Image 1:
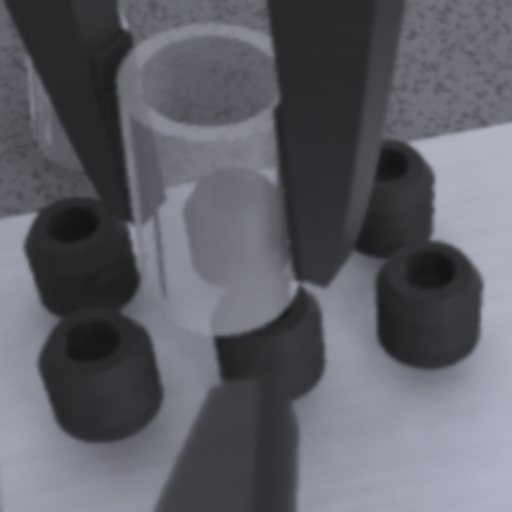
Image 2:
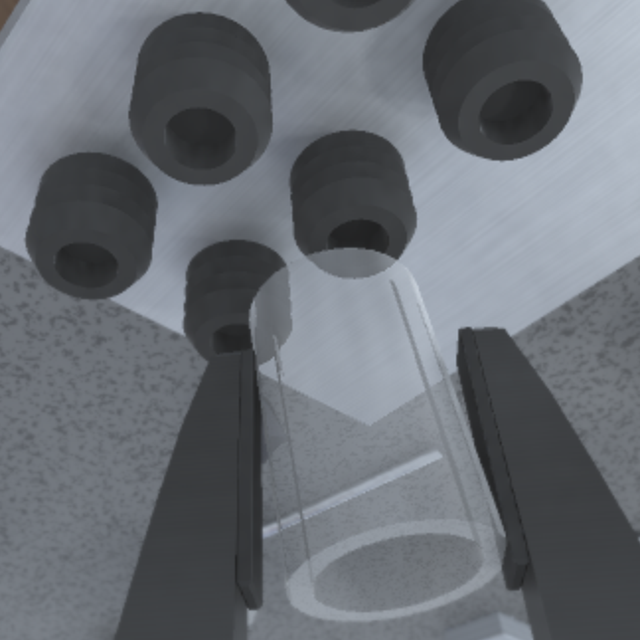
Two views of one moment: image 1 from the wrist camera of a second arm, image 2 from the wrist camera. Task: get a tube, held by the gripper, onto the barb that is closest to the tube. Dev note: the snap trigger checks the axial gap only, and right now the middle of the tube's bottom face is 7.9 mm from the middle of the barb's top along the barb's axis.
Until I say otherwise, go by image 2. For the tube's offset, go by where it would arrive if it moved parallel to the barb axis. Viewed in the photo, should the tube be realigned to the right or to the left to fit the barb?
Right
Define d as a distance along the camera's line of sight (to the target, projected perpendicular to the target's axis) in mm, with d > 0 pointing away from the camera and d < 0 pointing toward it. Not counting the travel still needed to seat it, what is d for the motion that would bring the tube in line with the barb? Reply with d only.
-4.0
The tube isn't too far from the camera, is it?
Yes, it is.
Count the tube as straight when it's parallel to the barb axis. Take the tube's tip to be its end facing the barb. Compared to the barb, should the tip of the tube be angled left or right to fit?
Right.
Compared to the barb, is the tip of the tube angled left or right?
Left.
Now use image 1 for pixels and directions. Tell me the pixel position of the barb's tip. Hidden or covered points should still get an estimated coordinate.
[264, 304]
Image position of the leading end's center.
[220, 276]
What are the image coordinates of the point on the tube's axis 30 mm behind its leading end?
[212, 119]
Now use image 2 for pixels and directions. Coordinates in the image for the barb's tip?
[357, 243]
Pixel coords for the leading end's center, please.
[334, 310]
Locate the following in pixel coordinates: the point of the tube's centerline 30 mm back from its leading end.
[384, 516]
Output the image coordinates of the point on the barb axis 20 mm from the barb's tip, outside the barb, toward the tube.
[376, 359]
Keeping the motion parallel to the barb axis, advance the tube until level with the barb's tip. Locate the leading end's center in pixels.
[329, 269]
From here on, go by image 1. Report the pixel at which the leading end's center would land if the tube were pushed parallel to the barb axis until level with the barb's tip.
[226, 313]
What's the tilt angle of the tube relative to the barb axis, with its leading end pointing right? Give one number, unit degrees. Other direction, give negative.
-4
